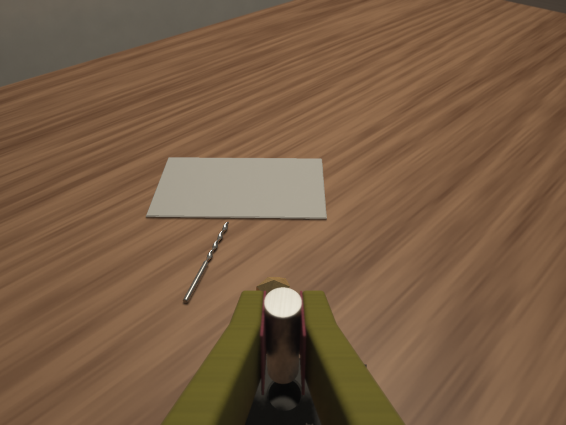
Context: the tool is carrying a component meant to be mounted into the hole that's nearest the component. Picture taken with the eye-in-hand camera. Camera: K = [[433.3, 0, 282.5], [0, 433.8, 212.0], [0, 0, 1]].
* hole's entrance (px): [284, 393]
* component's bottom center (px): [283, 368]
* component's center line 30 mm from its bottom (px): [283, 315]
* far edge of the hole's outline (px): [284, 377]
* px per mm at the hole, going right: 2.7
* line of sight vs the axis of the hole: 26.0 degrees
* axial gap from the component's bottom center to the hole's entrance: 14.0 mm
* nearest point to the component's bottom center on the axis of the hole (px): [284, 374]
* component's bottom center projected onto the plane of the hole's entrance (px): [283, 388]

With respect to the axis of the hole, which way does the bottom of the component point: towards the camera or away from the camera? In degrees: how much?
towards, 1.7 degrees

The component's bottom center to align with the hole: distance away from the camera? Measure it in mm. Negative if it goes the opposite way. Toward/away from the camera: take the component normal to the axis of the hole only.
-1.9

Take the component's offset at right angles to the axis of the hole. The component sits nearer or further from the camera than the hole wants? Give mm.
Further, 1.9 mm.

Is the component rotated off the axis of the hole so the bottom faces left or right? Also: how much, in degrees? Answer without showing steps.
left, 0.2 degrees
